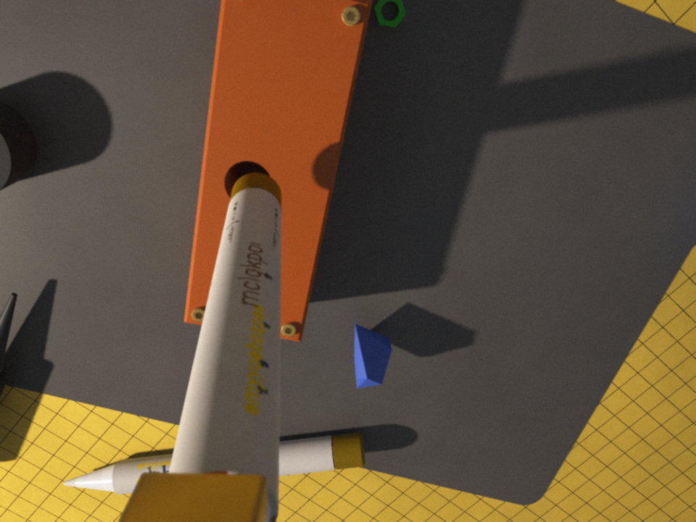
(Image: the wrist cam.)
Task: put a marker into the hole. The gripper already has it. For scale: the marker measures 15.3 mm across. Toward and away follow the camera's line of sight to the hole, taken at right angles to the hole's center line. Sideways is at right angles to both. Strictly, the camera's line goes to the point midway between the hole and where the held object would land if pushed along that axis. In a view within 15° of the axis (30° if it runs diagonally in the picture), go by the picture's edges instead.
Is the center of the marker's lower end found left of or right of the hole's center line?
right
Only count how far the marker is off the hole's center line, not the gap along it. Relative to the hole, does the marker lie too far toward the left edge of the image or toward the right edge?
It lies too far toward the right edge.
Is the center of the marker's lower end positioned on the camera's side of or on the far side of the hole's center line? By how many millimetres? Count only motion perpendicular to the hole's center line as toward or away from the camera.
camera's side, 2.0 mm
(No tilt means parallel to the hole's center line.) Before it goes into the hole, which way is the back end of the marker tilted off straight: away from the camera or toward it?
The back end is tilted 2° away from the camera.
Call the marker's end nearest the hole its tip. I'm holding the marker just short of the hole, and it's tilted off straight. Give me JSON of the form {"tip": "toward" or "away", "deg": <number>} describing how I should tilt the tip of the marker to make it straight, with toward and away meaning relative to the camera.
{"tip": "away", "deg": 2}
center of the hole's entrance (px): (248,184)
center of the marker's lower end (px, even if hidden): (256,195)
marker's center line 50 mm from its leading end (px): (248,272)
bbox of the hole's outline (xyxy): [224, 161, 272, 207]
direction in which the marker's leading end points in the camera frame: [-0.11, -0.46, 0.88]
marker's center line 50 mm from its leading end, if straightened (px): (230,257)
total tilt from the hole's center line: 6°
